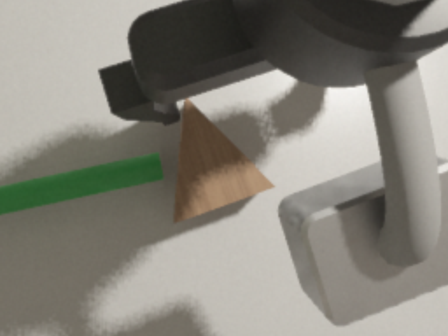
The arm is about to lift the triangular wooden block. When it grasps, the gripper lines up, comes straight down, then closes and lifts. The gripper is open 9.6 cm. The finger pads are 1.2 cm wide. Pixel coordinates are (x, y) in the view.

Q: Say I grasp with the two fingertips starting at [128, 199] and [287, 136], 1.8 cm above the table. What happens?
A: It's held firmly, and lifts cleanly.
